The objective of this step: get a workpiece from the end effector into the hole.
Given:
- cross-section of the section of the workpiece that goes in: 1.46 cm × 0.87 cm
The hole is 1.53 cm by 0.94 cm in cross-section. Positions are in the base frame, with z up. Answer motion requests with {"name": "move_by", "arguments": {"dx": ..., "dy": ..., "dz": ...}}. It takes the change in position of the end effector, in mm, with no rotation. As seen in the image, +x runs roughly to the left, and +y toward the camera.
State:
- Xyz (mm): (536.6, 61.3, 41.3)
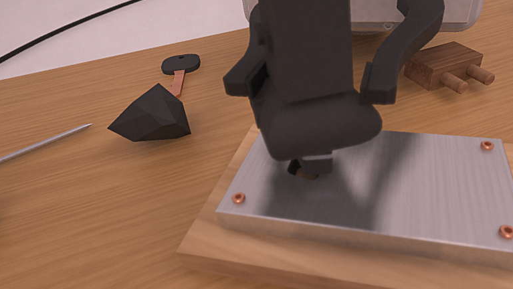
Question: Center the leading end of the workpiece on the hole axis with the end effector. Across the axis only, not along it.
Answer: {"name": "move_by", "arguments": {"dx": 2.2, "dy": -2.3, "dz": 0.0}}
